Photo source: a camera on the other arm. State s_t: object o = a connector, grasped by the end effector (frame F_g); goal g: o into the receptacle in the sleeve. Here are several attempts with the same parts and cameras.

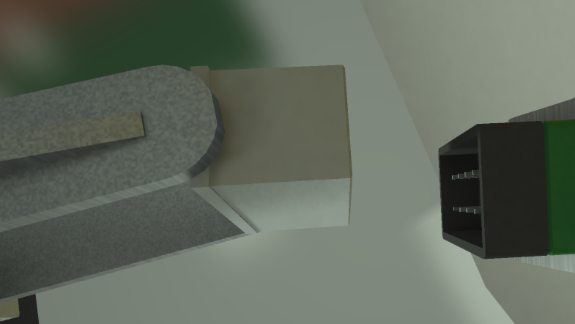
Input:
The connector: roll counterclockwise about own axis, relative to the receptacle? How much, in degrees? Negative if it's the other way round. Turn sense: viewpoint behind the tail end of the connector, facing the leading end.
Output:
13
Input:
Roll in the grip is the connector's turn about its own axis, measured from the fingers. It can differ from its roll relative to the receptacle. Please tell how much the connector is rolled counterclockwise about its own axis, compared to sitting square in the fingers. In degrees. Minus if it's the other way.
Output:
0
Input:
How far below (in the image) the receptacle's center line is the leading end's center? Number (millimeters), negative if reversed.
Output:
-6.1
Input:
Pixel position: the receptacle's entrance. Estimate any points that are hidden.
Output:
(456, 192)
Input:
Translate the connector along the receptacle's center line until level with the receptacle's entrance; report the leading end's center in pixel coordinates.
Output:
(463, 154)
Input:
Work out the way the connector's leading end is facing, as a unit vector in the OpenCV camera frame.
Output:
[1.00, -0.06, 0.07]

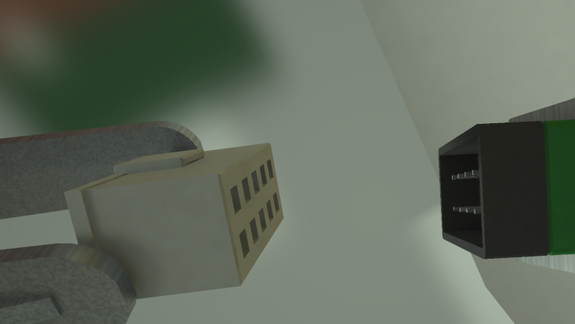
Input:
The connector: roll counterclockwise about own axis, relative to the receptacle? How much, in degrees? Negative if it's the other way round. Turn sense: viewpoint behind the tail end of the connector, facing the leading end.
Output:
-12
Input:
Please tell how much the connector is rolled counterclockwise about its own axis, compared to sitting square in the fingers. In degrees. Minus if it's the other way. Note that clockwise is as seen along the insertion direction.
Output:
18
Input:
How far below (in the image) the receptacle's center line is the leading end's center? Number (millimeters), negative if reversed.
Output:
-0.3
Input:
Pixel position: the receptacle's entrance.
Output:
(456, 192)
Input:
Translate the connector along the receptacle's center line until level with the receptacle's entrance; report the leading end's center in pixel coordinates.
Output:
(463, 190)
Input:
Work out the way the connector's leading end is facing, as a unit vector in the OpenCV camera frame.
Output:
[0.99, -0.13, -0.02]

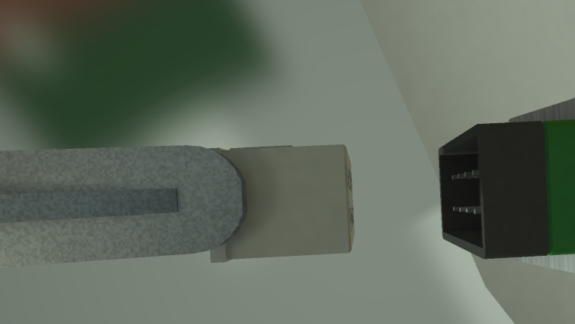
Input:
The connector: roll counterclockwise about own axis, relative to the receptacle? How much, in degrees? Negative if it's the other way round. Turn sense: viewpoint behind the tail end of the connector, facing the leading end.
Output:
0
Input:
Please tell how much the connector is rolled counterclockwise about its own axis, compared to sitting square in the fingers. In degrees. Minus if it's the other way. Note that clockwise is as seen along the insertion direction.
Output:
0
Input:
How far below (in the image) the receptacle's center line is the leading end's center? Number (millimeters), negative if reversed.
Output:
0.0
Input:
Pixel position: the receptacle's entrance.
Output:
(456, 192)
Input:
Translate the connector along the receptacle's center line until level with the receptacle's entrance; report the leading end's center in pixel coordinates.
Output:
(456, 192)
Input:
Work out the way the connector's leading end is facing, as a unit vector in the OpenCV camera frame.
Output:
[1.00, -0.05, 0.02]

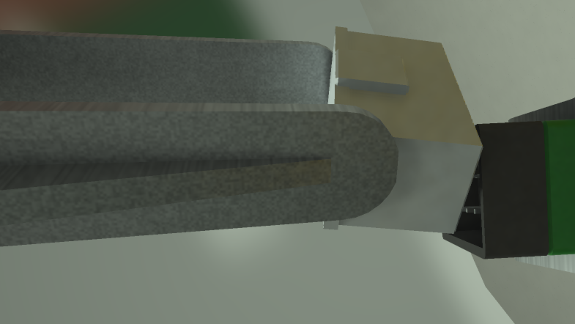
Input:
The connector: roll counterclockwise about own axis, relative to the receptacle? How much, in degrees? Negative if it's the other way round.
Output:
-38
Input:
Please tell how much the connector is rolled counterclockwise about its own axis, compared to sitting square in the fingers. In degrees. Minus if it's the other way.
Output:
-12
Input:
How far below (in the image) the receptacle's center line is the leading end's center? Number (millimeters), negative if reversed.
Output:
-10.3
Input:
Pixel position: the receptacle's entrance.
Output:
(456, 192)
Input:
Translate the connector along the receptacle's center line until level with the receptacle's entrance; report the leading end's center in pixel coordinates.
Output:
(459, 128)
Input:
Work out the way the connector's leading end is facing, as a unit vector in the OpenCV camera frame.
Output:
[0.99, 0.08, 0.13]

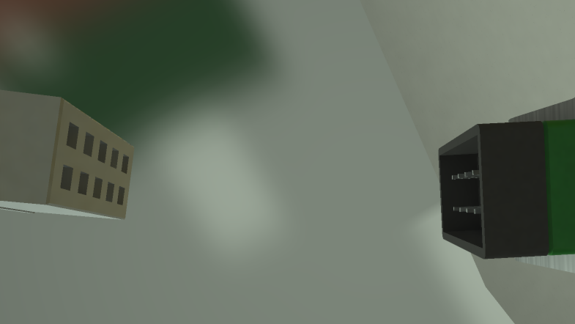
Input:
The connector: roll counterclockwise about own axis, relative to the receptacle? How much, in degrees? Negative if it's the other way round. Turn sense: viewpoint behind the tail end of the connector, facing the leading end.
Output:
6
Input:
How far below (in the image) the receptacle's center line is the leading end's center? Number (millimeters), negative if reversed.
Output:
-6.8
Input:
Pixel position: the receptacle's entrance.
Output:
(456, 192)
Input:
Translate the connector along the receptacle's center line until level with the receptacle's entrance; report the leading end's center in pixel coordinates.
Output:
(454, 152)
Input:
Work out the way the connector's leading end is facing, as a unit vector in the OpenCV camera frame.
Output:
[0.98, 0.10, 0.16]

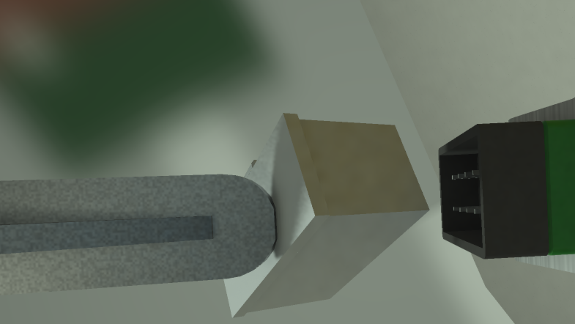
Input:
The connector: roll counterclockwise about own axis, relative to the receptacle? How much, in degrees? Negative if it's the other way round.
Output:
29
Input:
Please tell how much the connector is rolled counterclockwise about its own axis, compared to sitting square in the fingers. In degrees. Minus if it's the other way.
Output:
30
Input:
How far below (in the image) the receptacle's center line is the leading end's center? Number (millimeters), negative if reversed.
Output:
3.8
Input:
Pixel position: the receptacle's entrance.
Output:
(456, 192)
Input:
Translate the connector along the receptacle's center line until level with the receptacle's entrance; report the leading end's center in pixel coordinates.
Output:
(457, 216)
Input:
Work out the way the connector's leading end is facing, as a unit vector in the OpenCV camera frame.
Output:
[0.82, -0.04, 0.57]

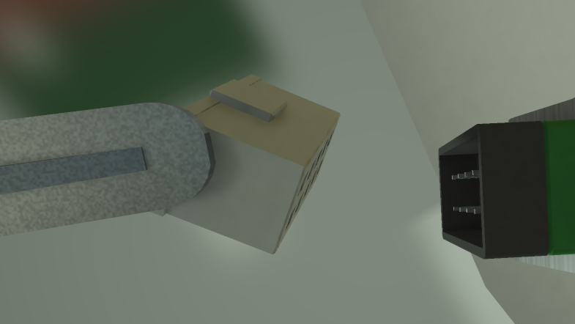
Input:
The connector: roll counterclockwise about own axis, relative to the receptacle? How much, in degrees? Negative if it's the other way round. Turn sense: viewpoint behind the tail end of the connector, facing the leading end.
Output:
-23
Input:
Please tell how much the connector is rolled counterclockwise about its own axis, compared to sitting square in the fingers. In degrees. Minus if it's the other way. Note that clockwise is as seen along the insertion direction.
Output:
-14
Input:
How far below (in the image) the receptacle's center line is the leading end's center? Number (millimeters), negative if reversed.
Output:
-4.3
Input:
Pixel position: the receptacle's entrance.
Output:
(456, 192)
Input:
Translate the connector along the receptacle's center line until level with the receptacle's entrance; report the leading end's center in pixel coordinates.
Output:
(453, 167)
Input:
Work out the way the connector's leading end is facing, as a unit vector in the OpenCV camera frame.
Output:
[0.93, 0.37, 0.07]
